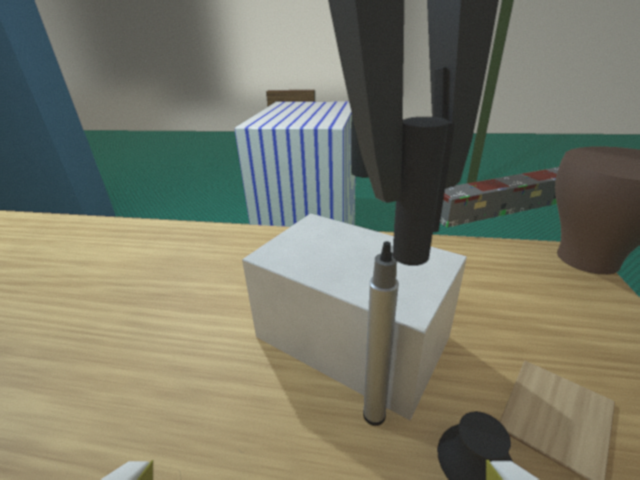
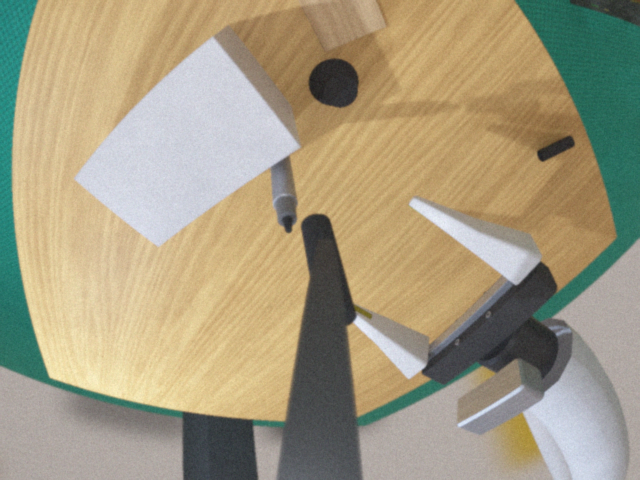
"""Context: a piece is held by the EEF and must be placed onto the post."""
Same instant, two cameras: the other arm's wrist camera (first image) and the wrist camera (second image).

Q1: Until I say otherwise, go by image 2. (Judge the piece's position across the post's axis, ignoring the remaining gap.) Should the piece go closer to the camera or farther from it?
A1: Farther
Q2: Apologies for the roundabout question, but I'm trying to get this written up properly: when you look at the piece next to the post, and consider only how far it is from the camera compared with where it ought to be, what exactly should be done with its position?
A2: Move it farther from the camera
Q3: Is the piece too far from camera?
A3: No
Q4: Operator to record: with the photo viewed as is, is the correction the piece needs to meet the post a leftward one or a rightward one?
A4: Leftward
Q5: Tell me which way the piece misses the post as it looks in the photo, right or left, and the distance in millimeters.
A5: Right, 12.9 millimeters
